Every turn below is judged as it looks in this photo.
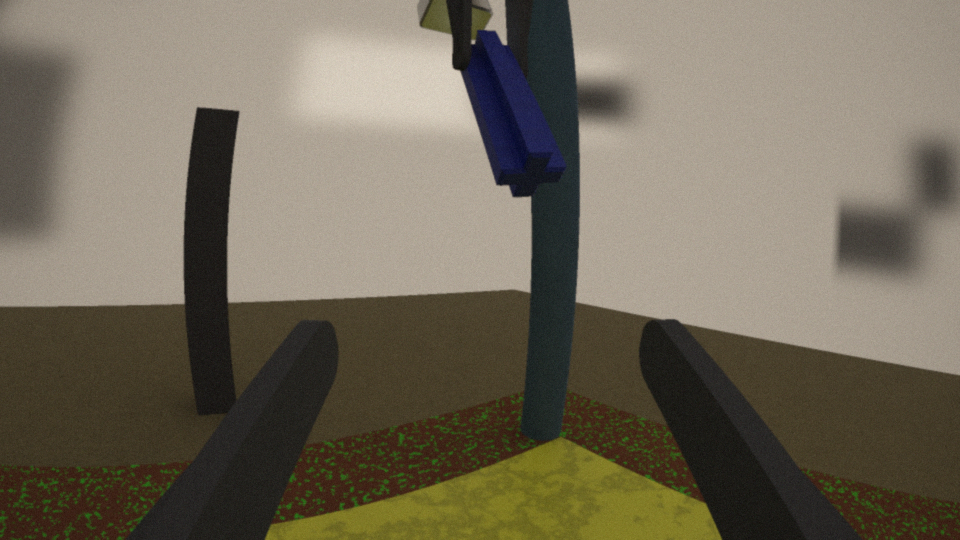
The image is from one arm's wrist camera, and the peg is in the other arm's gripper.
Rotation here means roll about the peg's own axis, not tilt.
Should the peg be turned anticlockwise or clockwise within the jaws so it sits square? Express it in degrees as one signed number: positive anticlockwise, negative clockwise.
-16
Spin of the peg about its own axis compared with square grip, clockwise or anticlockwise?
anticlockwise
